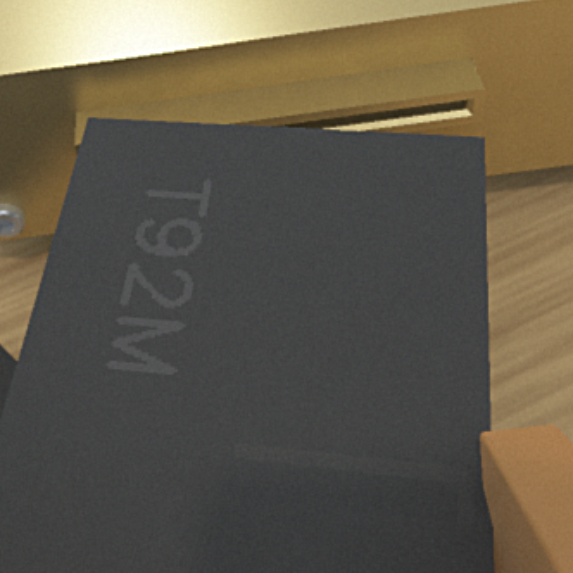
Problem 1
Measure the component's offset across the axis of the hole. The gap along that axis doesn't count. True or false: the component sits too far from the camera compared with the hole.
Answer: False
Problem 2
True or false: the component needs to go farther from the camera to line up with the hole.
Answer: True
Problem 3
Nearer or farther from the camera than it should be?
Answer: nearer
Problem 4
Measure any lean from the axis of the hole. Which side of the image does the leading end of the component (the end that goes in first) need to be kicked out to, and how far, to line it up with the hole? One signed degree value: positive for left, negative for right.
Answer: 14°
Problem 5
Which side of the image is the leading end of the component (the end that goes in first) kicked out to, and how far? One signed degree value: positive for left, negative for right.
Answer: -14°
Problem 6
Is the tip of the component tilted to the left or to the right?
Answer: The tip is tilted to the right.
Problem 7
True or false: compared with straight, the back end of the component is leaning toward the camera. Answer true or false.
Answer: false
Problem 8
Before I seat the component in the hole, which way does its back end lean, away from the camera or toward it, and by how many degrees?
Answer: Away from the camera, by 7 degrees.
